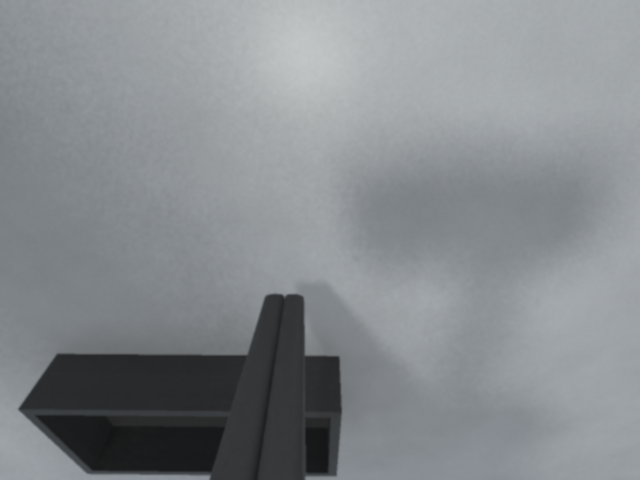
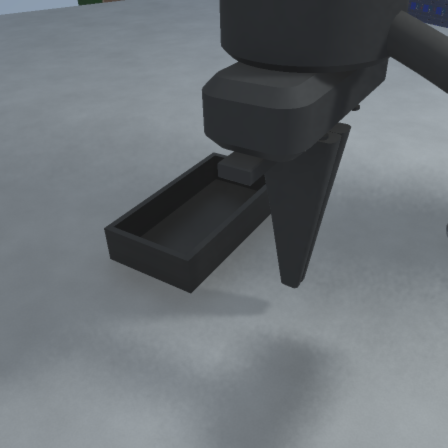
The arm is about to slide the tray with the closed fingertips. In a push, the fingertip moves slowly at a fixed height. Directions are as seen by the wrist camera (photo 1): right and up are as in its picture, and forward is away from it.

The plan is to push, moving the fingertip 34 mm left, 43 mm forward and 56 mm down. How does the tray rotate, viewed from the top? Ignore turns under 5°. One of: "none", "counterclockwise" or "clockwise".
none
